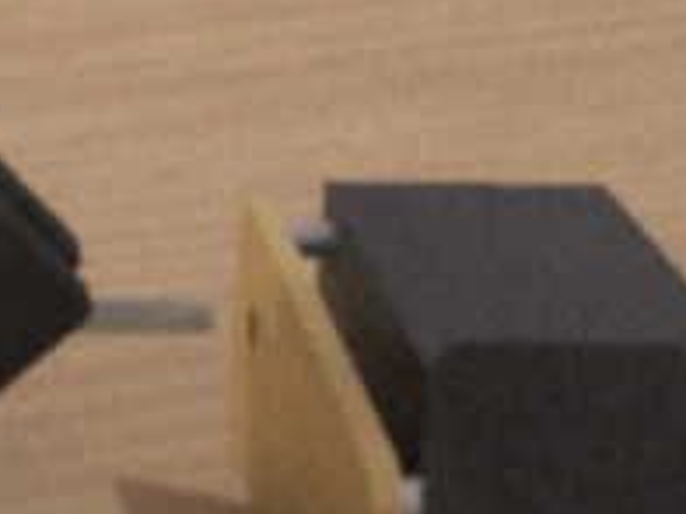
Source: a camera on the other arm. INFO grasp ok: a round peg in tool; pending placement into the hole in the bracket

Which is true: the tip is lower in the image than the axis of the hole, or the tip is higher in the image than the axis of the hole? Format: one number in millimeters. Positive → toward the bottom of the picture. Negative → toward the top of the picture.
-1.3
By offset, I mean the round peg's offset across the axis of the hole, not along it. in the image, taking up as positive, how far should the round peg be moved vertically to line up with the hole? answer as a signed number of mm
-1.3 mm
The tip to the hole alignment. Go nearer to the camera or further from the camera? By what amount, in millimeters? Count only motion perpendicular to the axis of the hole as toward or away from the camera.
Hard to tell from this view: probably between 10.0 mm nearer and 1.0 mm further. I'd look again from closer, or from another side.
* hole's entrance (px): (252, 326)
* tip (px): (210, 316)
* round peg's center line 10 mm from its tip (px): (134, 316)
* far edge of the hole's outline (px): (248, 326)
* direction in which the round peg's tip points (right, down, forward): [0.99, 0.02, 0.11]
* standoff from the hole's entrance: 4.8 mm
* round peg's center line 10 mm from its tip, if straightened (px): (134, 316)
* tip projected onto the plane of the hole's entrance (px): (246, 317)
